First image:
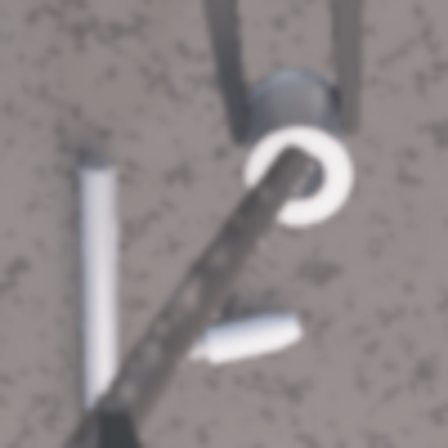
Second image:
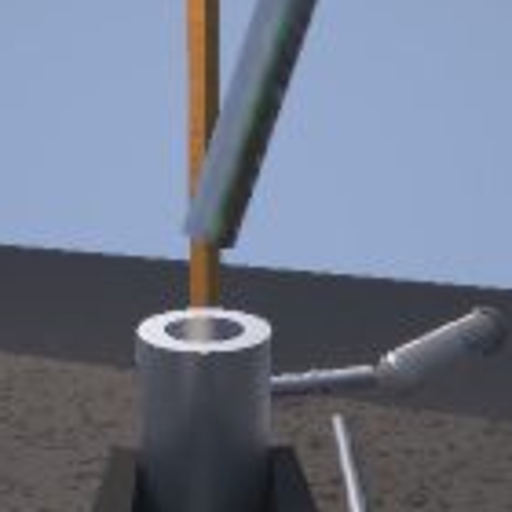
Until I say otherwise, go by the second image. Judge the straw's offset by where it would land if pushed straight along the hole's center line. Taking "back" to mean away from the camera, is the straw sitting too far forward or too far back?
too far forward
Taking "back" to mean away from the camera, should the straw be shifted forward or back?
back
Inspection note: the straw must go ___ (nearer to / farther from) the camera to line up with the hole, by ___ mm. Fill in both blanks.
Farther from, 9.4 mm
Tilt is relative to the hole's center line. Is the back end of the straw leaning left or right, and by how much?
Right, 18°
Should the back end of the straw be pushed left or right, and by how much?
Left, 18°
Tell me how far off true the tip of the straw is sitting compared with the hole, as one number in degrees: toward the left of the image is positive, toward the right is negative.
18°
